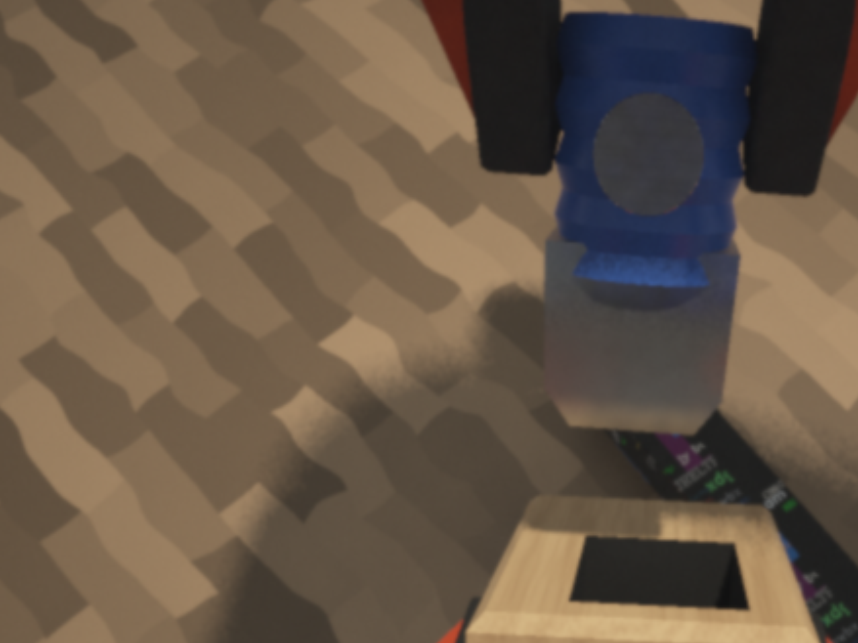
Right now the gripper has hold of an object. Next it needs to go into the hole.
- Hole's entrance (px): (659, 569)
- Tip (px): (633, 408)
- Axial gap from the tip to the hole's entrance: 21.2 mm
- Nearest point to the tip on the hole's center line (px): (668, 410)
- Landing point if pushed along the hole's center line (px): (627, 566)
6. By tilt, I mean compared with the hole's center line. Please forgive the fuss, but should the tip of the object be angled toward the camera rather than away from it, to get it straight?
Yes
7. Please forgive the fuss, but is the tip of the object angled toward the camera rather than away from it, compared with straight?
No
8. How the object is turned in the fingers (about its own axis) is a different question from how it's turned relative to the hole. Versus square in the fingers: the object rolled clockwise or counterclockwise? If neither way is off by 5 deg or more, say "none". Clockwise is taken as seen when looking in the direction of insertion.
none
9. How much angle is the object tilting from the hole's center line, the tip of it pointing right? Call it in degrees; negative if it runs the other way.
-2
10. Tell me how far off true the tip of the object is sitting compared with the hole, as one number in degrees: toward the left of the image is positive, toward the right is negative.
2°
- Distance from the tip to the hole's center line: 4.3 mm
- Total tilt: 9 deg
